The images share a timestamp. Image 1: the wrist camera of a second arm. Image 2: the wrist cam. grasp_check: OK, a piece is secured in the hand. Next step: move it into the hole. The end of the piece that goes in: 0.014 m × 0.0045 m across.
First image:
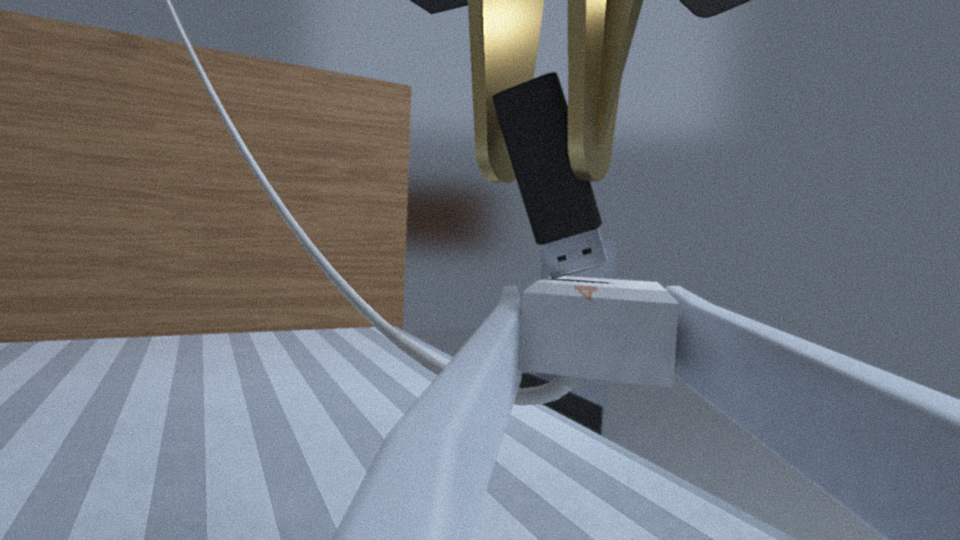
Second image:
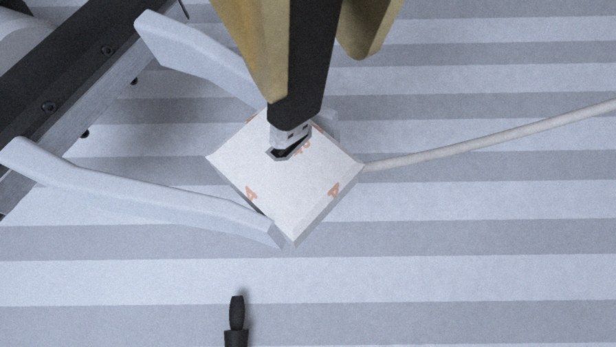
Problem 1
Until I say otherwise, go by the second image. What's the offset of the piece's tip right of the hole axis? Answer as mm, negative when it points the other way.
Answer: 0.0

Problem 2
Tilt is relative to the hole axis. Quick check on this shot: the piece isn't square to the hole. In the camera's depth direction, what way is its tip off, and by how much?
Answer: Toward the camera, 18°

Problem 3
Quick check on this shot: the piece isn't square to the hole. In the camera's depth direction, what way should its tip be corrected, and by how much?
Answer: Away from the camera, 18°

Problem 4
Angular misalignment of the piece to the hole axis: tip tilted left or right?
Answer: Left

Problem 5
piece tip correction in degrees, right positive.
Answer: 10
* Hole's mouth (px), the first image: (579,281)
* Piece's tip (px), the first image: (580,270)
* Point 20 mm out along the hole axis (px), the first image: (584,199)
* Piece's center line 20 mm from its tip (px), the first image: (556,191)
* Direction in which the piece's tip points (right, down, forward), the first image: [0.30, 0.95, 0.08]
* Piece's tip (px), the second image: (291,137)
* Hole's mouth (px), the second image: (291,141)
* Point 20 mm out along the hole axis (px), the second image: (287,106)
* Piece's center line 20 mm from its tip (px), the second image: (298,81)
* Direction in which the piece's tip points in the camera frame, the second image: [-0.13, 0.63, 0.76]
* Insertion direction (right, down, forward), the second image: [0.00, 0.35, 0.94]
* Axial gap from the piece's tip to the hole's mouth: 2.6 mm
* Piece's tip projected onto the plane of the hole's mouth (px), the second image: (291,141)
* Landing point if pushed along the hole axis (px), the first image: (579,281)
